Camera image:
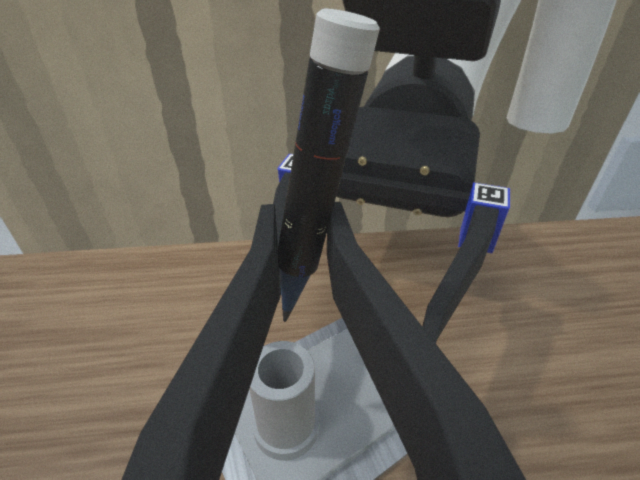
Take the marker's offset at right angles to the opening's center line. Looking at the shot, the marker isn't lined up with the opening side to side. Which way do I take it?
Left
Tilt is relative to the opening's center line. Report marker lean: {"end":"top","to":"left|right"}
{"end":"top","to":"right"}
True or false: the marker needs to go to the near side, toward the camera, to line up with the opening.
True
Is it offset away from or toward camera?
Away
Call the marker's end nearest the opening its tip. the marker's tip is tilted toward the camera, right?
no
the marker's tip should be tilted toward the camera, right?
yes
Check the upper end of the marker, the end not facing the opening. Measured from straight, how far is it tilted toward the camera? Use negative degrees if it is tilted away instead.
2°
